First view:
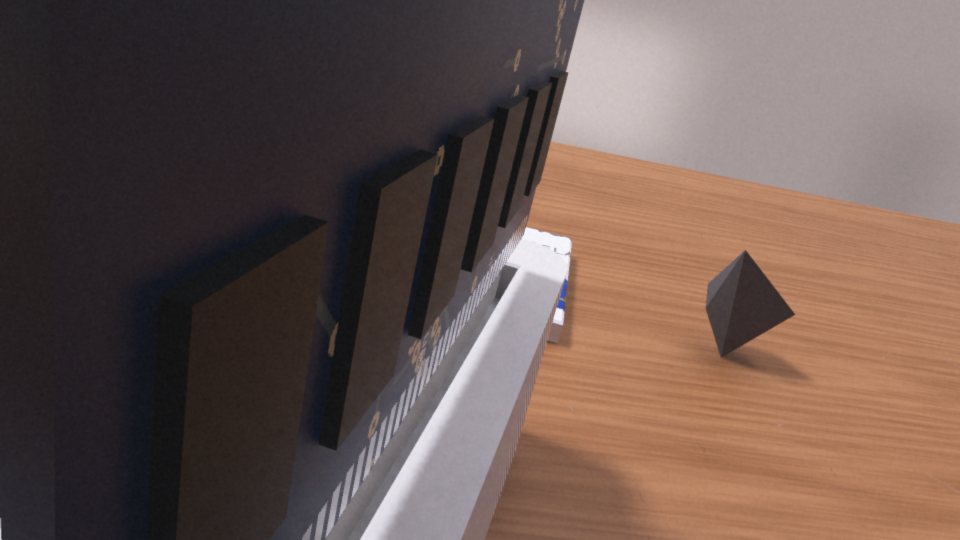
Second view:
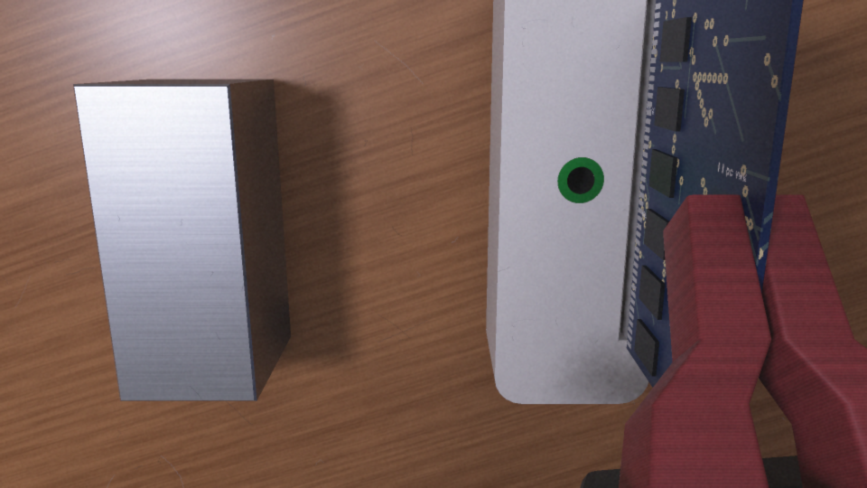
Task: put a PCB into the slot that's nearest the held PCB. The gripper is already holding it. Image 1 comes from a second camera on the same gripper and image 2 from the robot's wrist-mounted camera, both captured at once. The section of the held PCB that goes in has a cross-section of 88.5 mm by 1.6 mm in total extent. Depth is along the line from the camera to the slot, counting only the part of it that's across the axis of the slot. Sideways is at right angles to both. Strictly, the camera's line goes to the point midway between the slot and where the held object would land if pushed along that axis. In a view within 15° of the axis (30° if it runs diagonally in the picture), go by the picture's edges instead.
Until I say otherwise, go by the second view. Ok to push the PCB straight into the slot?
Yes. It's lined up and straight, so slide it straight in.
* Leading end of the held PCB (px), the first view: (425, 372)
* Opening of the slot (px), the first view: (415, 417)
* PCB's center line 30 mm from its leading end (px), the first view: (500, 29)
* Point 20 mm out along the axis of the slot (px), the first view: (459, 217)
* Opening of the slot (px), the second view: (637, 180)
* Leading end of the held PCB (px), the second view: (643, 184)
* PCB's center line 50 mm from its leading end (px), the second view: (727, 234)
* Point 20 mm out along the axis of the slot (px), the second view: (662, 195)
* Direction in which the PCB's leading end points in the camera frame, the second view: [0.00, -0.27, 0.96]
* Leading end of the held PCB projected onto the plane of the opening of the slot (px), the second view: (637, 181)
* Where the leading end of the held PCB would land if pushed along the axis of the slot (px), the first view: (415, 418)
